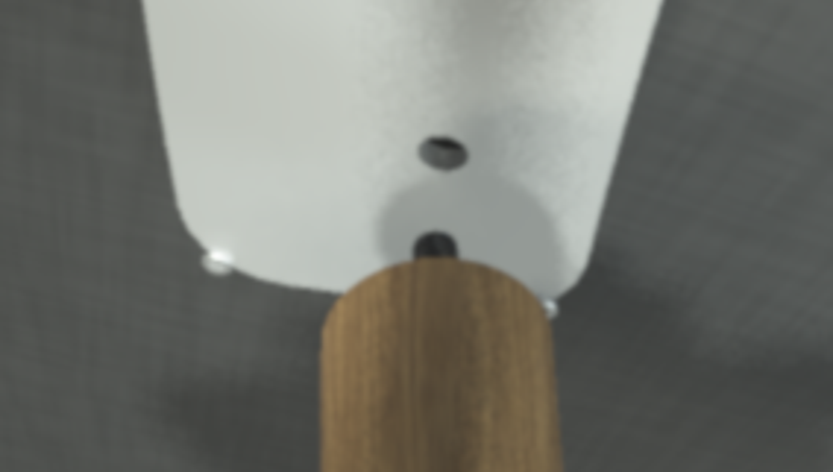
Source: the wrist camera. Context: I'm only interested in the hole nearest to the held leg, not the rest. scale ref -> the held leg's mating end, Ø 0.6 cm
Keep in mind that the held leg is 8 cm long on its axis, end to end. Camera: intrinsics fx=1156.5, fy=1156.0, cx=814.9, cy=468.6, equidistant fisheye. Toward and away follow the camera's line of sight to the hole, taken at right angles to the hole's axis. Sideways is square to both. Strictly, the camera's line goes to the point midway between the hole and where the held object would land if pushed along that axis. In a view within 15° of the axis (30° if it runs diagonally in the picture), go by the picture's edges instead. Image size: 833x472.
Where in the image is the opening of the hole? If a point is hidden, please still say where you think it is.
(443, 153)

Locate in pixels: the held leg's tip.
(435, 247)

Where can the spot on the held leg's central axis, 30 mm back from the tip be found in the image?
(439, 429)

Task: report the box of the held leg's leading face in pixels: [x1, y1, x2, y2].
[412, 229, 457, 264]

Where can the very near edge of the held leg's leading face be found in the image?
(438, 229)

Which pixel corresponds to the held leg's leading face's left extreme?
(412, 245)

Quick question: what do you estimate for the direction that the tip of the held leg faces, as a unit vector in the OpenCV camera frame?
[-0.24, -0.78, 0.58]

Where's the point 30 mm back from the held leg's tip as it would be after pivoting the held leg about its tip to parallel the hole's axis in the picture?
(395, 460)

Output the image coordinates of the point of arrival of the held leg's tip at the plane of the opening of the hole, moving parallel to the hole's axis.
(457, 146)

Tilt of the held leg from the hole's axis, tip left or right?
left

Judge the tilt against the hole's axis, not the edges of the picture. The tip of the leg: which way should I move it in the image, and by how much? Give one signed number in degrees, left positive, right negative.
-8.1°

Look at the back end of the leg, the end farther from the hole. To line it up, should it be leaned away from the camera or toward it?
Away

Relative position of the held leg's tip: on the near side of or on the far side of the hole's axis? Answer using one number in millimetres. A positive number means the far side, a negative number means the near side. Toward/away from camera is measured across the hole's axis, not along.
-2

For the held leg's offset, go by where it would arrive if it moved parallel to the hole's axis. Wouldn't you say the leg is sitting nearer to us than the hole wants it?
Yes

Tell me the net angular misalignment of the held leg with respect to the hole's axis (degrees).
16.0 degrees
